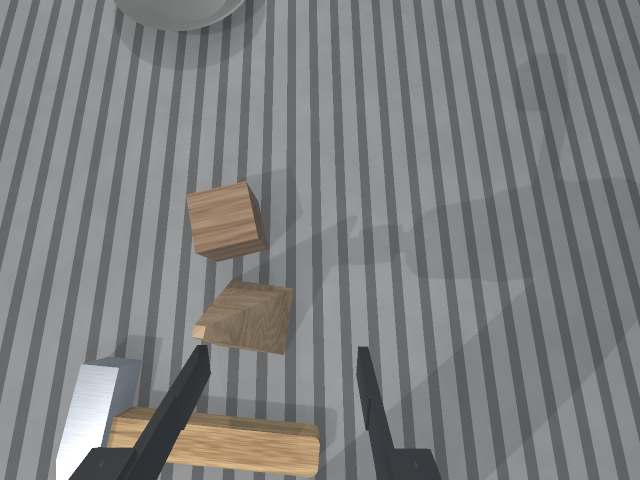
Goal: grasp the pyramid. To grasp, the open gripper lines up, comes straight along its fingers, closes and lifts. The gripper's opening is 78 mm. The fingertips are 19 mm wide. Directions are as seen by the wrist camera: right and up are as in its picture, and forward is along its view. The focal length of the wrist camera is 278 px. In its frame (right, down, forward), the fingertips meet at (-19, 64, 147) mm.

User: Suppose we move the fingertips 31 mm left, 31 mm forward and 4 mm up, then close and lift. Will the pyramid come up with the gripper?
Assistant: Yes

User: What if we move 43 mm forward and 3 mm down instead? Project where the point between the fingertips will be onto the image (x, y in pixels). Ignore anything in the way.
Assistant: (291, 338)

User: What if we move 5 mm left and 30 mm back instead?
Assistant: (261, 391)

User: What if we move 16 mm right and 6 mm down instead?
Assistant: (313, 371)

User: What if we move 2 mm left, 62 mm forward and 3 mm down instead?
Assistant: (290, 328)

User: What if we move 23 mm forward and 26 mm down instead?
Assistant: (288, 386)

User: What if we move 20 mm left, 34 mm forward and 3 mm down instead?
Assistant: (258, 342)

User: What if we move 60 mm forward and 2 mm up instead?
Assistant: (293, 323)
